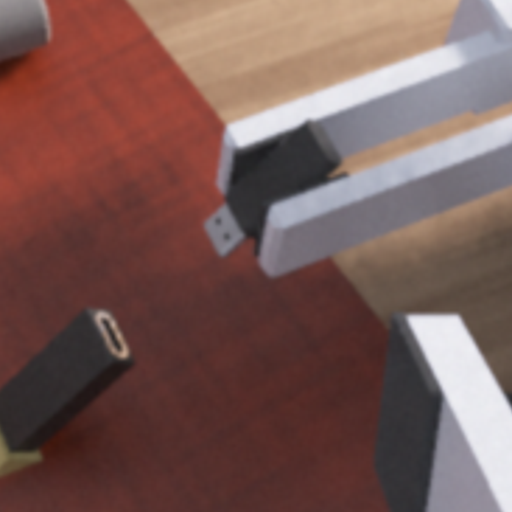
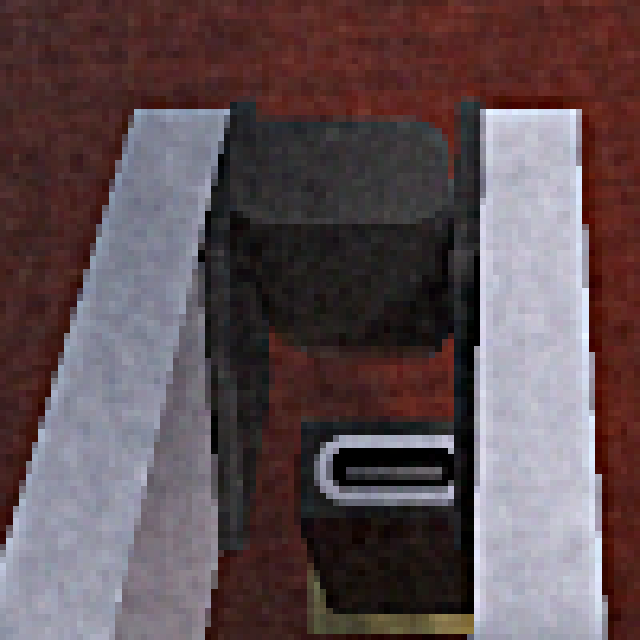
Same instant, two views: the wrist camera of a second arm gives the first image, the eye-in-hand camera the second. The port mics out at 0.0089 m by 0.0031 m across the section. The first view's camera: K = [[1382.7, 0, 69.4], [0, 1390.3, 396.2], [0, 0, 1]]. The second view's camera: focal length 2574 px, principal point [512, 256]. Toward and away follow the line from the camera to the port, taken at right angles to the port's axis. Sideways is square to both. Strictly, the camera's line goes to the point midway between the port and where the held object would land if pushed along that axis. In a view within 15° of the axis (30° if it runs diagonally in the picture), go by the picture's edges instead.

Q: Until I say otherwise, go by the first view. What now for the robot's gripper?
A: It's lined up and straight, so guide it straight in.
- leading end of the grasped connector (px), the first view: [214, 241]
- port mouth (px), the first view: [111, 334]
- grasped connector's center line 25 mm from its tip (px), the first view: [310, 153]
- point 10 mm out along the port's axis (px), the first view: [144, 305]
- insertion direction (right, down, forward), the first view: [-0.61, 0.55, 0.57]
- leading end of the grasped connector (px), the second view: [371, 341]
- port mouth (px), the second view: [393, 468]
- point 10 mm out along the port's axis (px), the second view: [387, 431]
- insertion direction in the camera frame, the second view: [0.00, 0.32, 0.95]
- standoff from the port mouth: 30.3 mm
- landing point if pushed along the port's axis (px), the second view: [394, 468]
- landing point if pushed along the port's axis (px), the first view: [111, 334]
